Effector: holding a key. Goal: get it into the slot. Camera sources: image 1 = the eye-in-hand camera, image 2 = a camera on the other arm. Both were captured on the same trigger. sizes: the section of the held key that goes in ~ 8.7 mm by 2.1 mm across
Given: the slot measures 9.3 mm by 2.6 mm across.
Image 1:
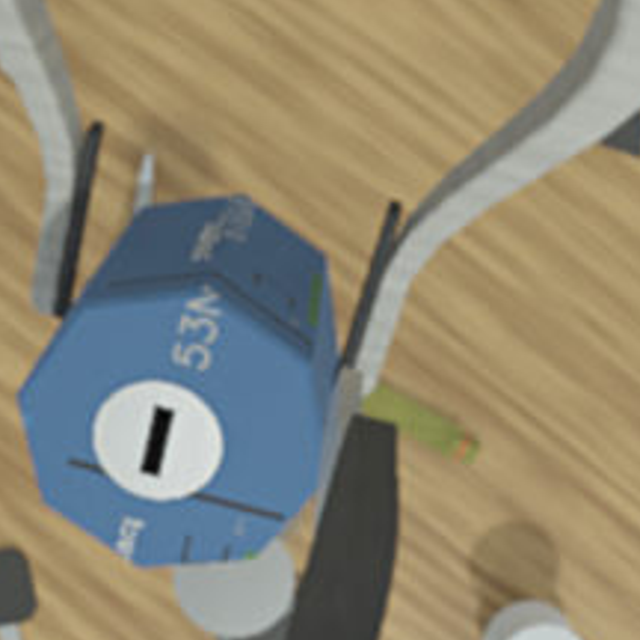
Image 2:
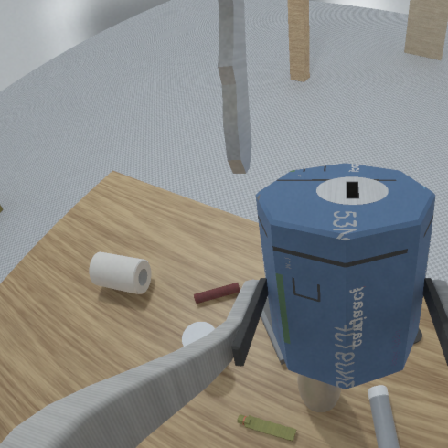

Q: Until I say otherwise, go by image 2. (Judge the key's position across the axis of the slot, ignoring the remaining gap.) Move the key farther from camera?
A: Yes
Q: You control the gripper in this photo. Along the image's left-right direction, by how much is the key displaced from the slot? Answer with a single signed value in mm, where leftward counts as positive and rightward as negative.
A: +19.6 mm
